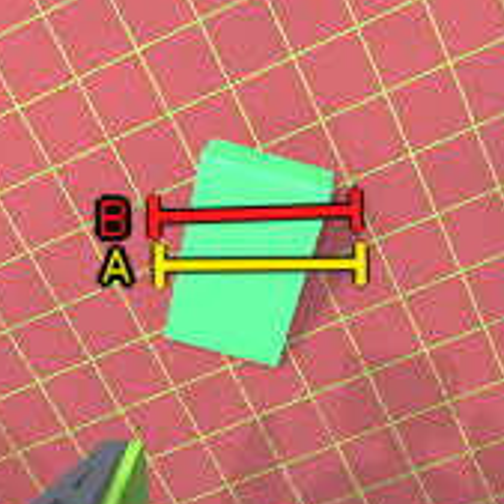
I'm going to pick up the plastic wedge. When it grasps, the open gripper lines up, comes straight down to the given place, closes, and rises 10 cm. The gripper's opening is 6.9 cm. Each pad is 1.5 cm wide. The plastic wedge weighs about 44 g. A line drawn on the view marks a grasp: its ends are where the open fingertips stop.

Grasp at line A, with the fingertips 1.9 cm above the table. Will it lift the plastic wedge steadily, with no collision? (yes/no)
no
